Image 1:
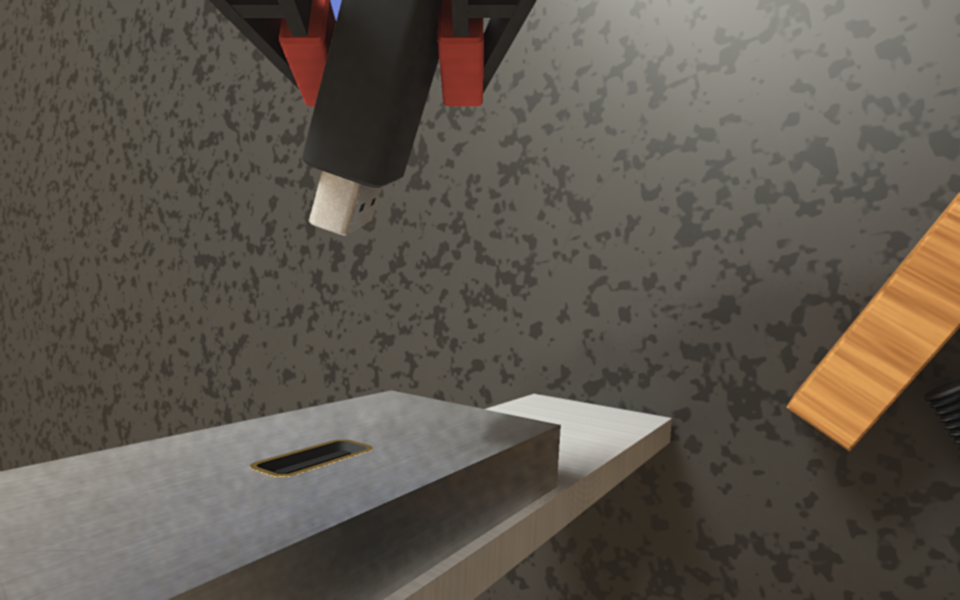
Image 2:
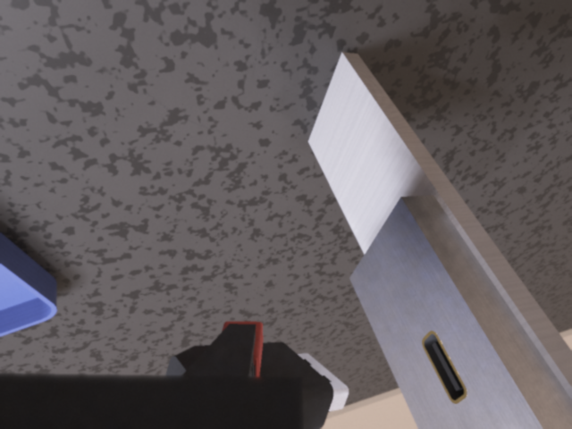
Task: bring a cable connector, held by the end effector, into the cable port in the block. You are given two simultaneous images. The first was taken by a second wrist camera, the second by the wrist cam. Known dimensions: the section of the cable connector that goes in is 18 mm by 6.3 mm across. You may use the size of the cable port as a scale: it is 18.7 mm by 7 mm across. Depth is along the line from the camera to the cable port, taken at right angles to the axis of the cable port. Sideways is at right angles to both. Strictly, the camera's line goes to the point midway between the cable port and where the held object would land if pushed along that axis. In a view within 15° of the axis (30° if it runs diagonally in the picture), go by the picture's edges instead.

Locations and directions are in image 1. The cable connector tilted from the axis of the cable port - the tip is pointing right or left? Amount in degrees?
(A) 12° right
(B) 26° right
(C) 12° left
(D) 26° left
C
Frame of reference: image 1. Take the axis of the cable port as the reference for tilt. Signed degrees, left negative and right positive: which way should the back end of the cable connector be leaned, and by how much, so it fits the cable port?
-12°
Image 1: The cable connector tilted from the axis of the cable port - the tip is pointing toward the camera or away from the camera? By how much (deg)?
away, 17°
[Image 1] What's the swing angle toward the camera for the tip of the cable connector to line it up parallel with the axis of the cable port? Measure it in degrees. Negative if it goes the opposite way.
17
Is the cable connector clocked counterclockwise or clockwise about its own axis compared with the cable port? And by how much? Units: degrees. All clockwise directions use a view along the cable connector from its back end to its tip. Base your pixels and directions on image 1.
counterclockwise, 32°
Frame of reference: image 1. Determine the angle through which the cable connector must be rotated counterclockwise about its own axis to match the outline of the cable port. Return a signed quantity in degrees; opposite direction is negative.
-32
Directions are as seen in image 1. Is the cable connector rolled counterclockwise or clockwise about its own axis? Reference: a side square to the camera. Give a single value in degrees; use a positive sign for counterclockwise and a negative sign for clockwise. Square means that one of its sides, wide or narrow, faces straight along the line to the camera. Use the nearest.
-12
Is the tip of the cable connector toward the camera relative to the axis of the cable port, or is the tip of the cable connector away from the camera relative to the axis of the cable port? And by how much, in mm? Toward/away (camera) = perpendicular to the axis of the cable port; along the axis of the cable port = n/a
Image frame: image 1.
away, 2.6 mm
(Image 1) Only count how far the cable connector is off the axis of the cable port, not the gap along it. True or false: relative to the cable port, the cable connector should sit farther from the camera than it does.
False
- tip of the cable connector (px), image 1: [342, 221]
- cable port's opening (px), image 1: [315, 456]
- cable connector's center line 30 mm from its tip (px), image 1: [395, 33]
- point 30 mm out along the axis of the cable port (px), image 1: [323, 270]
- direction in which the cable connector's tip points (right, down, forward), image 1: [-0.33, 0.91, 0.27]
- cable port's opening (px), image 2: [443, 366]
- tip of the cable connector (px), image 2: [323, 379]
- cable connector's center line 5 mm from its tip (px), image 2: [310, 381]
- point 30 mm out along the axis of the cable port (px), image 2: [355, 386]
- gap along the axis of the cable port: 38.2 mm
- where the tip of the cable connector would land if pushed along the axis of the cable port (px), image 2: [436, 354]
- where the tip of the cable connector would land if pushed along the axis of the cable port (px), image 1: [331, 451]
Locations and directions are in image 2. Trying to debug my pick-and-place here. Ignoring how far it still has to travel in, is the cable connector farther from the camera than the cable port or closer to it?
Farther
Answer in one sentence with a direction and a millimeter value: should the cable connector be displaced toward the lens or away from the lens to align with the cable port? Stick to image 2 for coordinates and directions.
It should be displaced 1.2 mm toward the lens.
